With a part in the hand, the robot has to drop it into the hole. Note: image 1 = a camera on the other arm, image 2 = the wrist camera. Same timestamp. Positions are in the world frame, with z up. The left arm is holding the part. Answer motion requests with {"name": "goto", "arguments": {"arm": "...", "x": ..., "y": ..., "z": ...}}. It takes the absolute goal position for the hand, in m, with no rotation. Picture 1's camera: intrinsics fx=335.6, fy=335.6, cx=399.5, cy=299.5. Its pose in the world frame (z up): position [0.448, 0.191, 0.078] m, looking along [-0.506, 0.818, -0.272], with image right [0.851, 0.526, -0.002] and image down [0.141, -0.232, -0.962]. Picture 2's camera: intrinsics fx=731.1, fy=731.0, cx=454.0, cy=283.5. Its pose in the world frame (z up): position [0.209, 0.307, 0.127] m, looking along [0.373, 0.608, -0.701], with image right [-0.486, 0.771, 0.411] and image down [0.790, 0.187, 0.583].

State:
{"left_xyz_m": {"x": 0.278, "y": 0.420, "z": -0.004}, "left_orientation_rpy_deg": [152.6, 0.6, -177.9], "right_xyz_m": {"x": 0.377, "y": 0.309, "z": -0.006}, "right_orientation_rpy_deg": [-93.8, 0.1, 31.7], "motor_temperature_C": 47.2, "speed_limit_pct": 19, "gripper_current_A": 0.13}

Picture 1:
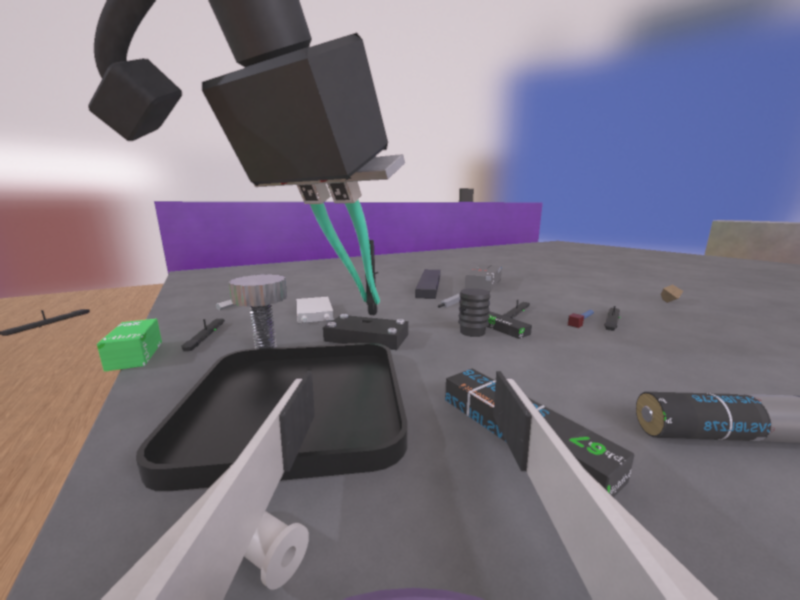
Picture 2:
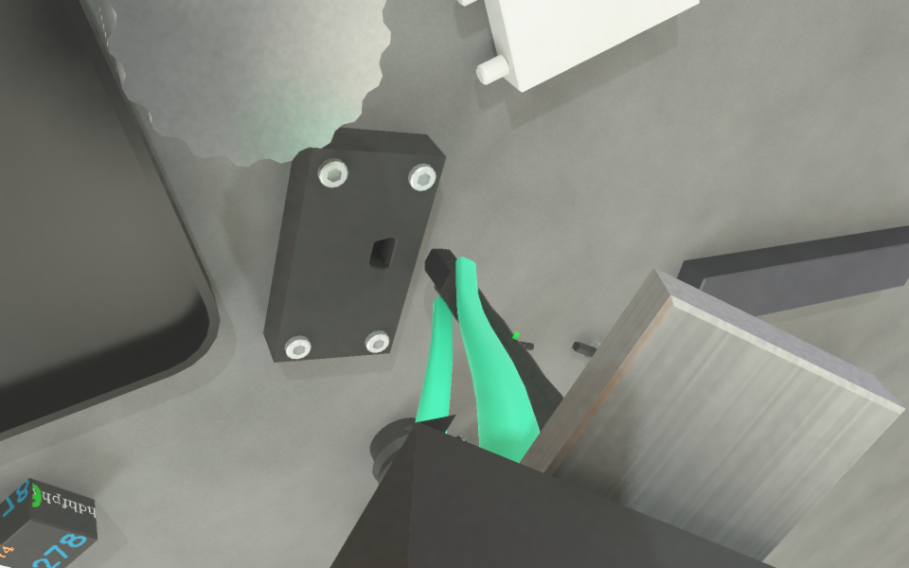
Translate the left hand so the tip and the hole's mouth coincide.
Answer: {"name": "goto", "arguments": {"arm": "left", "x": 0.282, "y": 0.406, "z": -0.005}}
